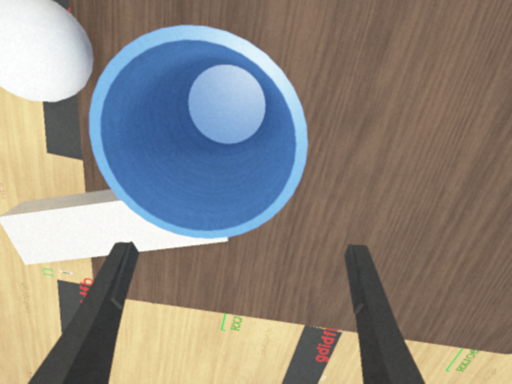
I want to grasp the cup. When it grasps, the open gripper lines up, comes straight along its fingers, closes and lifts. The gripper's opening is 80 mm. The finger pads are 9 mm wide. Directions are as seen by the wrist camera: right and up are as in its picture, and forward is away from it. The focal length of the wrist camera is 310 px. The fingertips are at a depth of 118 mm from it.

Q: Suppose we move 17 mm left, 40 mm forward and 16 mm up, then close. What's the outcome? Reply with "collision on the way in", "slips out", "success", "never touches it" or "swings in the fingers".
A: never touches it

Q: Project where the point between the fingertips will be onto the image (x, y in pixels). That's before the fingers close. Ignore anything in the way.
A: [210, 201]

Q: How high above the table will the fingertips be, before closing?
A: 36 mm

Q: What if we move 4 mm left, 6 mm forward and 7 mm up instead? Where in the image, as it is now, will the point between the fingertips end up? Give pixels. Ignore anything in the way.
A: [230, 226]

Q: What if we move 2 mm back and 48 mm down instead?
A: [239, 377]

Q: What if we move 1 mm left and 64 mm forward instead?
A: [243, 228]

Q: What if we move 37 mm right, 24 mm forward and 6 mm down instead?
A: [324, 250]

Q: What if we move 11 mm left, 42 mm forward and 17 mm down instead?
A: [223, 265]

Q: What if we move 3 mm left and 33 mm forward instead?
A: [237, 235]

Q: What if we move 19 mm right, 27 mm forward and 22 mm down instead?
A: [283, 285]

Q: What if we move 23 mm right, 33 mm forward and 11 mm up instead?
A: [290, 212]
